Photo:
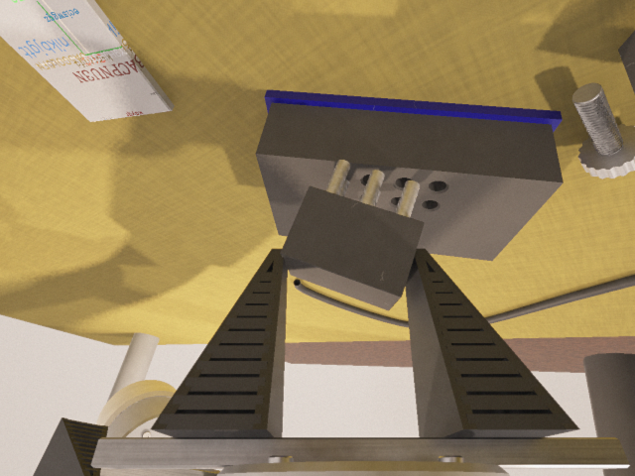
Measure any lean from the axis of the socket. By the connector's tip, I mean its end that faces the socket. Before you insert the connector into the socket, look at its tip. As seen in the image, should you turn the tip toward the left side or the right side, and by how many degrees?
The left side, 13 degrees
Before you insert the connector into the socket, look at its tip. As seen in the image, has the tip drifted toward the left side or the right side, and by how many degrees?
The right side, 13 degrees
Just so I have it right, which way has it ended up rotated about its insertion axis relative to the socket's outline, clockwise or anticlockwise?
Clockwise
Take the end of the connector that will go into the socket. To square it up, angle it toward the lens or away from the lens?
Away from the lens
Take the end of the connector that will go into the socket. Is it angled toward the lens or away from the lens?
Toward the lens
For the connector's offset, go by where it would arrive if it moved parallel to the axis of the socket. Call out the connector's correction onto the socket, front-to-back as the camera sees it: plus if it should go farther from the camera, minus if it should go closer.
+11.4 mm
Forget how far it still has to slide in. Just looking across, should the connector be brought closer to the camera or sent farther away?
farther away
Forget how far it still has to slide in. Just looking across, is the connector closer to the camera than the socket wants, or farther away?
closer
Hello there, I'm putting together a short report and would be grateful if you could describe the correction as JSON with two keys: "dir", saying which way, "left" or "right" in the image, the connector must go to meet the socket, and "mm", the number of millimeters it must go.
{"dir": "right", "mm": 9.3}
